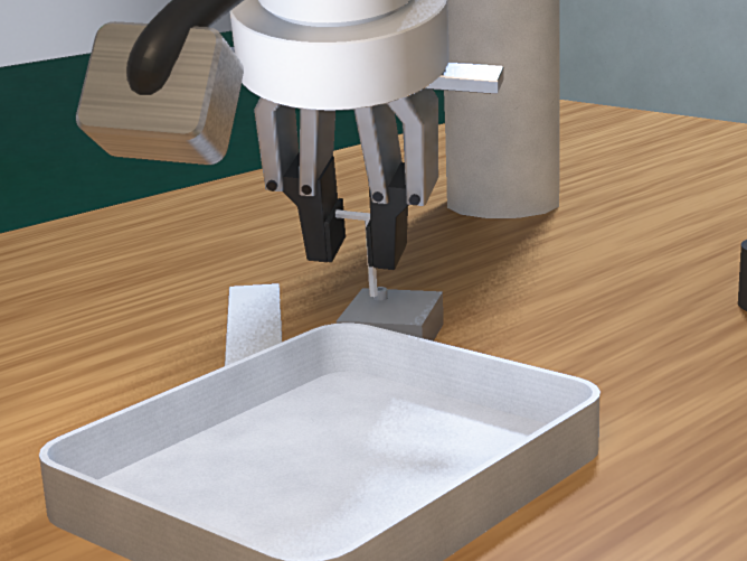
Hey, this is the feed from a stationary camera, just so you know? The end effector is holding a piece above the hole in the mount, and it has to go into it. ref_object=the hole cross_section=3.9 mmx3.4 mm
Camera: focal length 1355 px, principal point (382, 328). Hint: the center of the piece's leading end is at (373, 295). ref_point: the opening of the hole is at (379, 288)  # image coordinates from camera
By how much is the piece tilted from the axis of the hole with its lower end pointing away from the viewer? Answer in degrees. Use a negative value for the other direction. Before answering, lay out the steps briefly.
If it were straight, the piece would be seen about 71° from end-on
It's seen about 55° from end-on
Its top leans 71 - 55 = 16° toward the viewer, so its lower end points away from the viewer
So: 16

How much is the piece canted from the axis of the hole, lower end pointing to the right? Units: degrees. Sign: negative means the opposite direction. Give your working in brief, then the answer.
Lower end at (373, 295)
30 mm back along its center line: (369, 236)
If it were straight, that would be at (371, 228)
The difference has a component of 1.5 px to the left
At about 2.36 px/mm, that's 1.5 / 2.36 = 0.6 mm
Its top leans asin(0.6 / 30) = 1° that way, so its lower end points to the right
So: 1

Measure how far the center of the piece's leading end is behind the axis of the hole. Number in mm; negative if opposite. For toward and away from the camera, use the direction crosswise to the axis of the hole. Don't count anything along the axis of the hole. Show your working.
Lower end at (373, 295), hole at (379, 288)
Gap along the axis ≈ 0.6 mm
Pushed straight in, it lands at (373, 296)
Its miss has a component of 7.4 px toward the viewer
Scale that way ≈ 0.72 px/mm
Offset = 7.4 / 0.72 = 10.3 mm
So: -10.3

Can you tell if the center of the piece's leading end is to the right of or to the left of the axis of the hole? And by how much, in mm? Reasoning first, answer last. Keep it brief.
Lower end at (373, 295), hole at (379, 288)
Gap along the axis ≈ 0.6 mm
Pushed straight in, it lands at (373, 296)
Its miss has a component of 6.5 px to the left
Scale that way ≈ 2.28 px/mm
Offset = 6.5 / 2.28 = 2.9 mm
So: 2.9 mm left

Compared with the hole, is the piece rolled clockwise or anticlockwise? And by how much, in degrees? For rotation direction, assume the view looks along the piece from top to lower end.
Unclear from this view: probably between 49° clockwise and 14° anticlockwise. I'd look again from closer, or from another side.
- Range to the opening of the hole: 59.8 cm
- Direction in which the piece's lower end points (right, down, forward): [0.05, 0.80, 0.59]
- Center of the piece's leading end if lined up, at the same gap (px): (379, 287)
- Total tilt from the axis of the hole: 16°
